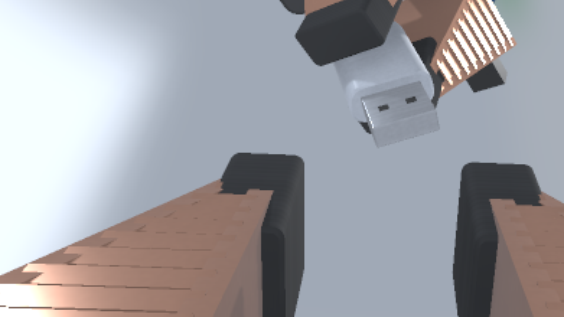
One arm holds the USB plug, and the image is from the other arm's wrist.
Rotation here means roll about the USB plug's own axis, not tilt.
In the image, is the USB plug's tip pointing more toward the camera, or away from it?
Toward
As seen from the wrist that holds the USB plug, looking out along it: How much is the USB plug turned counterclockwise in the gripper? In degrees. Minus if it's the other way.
+19
